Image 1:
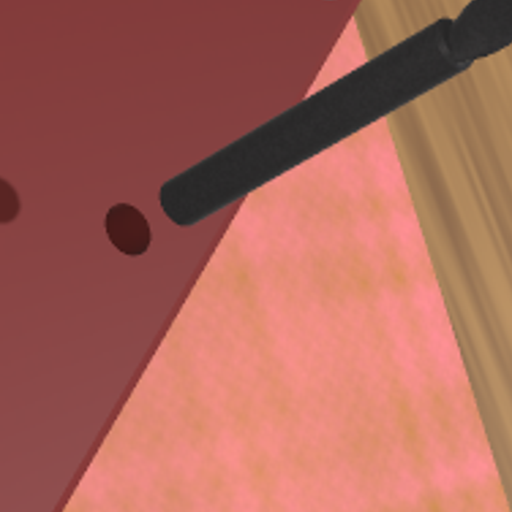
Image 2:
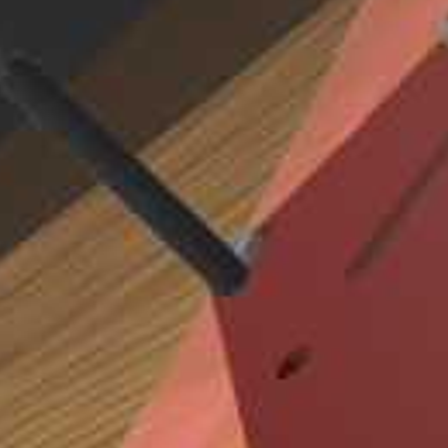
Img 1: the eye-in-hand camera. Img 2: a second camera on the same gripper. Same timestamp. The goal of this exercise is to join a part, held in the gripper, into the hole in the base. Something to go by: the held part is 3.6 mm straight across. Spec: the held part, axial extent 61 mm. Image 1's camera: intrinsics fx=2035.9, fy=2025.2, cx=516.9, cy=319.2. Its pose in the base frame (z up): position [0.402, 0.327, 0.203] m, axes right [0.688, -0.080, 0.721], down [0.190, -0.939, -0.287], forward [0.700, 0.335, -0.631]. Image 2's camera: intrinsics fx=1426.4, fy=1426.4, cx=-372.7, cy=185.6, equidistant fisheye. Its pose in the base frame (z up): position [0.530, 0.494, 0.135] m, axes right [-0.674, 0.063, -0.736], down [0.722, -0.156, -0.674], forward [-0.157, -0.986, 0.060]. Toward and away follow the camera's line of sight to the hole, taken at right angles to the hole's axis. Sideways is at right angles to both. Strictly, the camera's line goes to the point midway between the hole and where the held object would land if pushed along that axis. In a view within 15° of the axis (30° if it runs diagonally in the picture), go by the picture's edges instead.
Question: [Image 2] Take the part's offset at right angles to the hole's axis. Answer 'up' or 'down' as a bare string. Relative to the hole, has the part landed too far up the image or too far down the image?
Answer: up

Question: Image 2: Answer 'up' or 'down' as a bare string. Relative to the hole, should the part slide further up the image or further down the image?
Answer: down

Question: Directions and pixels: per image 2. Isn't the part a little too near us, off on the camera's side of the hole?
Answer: No

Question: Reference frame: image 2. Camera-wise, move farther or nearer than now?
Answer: Nearer

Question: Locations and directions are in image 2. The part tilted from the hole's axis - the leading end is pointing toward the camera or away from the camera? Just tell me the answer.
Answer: away

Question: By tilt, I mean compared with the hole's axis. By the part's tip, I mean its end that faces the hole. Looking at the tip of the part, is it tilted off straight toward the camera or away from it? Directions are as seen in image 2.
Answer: Away
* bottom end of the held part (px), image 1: (176, 205)
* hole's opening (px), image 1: (128, 229)
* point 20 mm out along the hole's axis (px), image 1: (307, 136)
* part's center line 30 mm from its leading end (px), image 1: (488, 23)
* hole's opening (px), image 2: (293, 361)
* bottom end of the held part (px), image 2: (236, 283)
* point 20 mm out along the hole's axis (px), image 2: (133, 202)
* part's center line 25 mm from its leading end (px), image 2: (28, 84)
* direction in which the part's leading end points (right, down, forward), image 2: [0.75, 0.66, 0.01]
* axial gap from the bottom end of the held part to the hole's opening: 8.1 mm
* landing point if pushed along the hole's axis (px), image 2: (297, 345)
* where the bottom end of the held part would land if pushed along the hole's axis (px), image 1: (107, 240)
